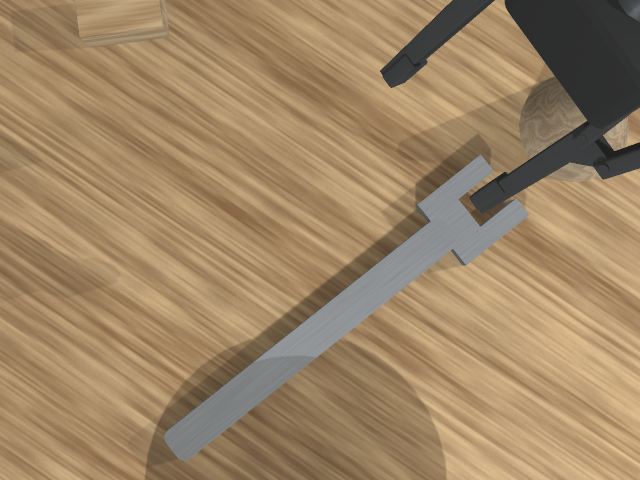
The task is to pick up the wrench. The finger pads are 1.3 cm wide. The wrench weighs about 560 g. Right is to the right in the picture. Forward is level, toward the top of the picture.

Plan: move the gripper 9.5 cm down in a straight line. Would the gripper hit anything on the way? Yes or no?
Yes
